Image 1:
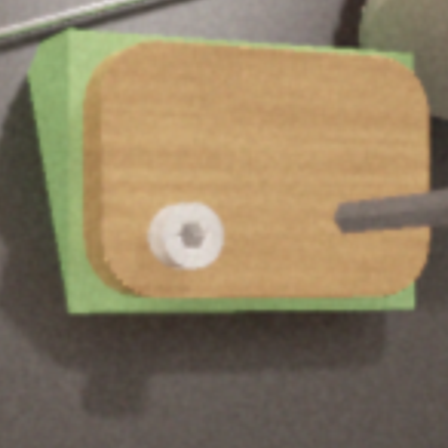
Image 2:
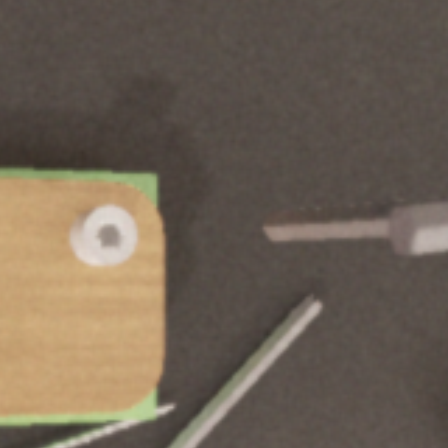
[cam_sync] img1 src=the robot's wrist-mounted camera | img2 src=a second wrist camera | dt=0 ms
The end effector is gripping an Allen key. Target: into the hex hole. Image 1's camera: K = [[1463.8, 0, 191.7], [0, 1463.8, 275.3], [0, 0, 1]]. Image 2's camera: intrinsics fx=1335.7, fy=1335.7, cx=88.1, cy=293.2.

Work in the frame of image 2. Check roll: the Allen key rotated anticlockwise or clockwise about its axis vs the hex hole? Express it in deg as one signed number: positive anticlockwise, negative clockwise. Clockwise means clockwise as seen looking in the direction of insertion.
+7
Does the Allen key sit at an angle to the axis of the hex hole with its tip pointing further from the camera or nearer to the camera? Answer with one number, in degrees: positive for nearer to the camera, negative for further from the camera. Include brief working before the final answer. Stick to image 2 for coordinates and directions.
Tip at (276, 225)
30 mm back along its center line: (376, 219)
If it were straight, that would be at (382, 217)
The difference has a component of 6.2 px nearer to the camera
At about 6.05 px/mm, that's 6.2 / 6.05 = 1.0 mm
Its back end leans asin(1.0 / 30) = 2° that way, so its tip points further from the camera
So: -2
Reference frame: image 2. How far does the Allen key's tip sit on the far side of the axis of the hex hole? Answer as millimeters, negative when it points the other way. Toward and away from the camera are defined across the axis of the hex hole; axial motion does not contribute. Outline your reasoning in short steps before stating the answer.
Image 2: tip at (276, 225), hex hole at (110, 235)
Image 1: tip at (347, 217), hex hole at (193, 235)
Let g be the gap along the axis, d the offset away from image 2's camera, and s the offset downward in image 2
s ≈ 0.8 mm
In image 2 it looks 26.9 mm out along the axis: 0.38 g + 0.92 d = 26.9
In image 1 it looks 22.4 mm out along the axis: 0.4 g - 0.91 d - 0.01 s = 22.4
Solving: g = 63.2 mm, d = 3.1 mm
So: +3.1
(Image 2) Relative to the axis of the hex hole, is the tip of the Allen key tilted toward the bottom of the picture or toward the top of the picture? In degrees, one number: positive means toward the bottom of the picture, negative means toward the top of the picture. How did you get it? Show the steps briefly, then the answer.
Tip at (276, 225)
30 mm back along its center line: (376, 219)
If it were straight, that would be at (382, 217)
The difference has a component of 1.8 px toward the bottom of the picture
At about 7.11 px/mm, that's 1.8 / 7.11 = 0.3 mm
Its back end leans asin(0.3 / 30) = 1° that way, so its tip points toward the top of the picture
So: -1
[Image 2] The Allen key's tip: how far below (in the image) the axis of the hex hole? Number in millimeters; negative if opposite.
+0.8
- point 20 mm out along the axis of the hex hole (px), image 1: (240, 231)
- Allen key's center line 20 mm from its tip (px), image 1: (426, 209)
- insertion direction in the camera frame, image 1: [-0.40, 0.01, 0.92]
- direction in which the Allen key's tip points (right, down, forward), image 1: [-0.43, 0.02, 0.90]
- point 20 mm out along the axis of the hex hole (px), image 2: (150, 231)
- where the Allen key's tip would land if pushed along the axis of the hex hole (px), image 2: (125, 238)
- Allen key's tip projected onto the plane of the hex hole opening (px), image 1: (177, 232)
